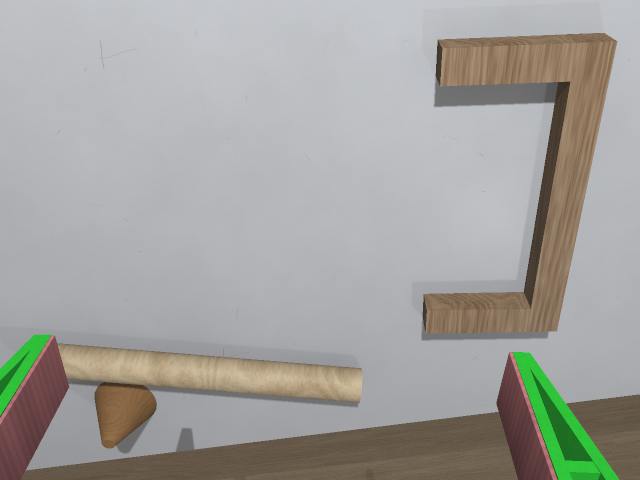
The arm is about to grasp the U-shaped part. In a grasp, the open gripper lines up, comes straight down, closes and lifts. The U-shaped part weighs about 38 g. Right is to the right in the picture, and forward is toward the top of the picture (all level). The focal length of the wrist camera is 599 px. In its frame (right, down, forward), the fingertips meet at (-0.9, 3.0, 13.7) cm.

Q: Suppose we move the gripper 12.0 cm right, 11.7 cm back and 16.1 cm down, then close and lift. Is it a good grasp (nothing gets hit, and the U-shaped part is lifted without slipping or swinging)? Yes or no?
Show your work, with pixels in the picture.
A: Open fingertips: (438, 319) and (621, 325)
Their height above the table: 0.8 cm
Way in: a finger hits the U-shaped part at (441, 315).
Answer: No
